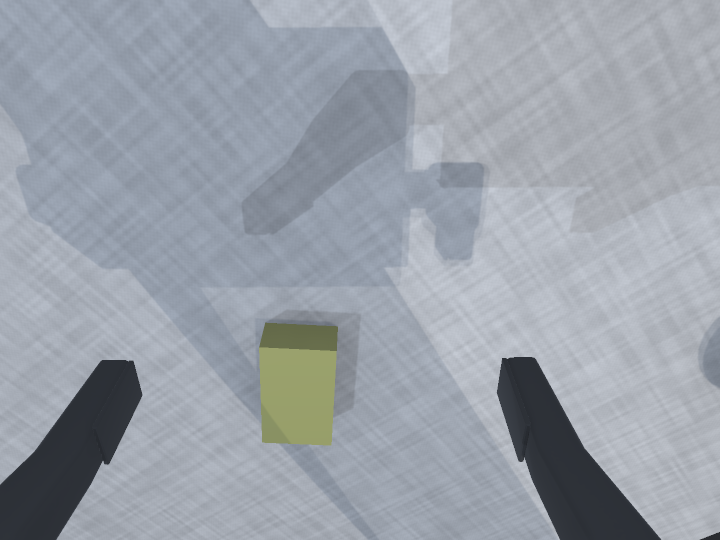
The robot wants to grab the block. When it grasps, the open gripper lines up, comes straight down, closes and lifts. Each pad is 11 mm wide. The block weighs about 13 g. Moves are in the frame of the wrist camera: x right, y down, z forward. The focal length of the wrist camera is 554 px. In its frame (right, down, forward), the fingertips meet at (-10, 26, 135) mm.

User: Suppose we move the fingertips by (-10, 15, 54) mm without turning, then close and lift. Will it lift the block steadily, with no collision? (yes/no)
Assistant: yes

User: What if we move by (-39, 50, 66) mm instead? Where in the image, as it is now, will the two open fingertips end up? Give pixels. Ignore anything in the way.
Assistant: (105, 480) and (347, 478)
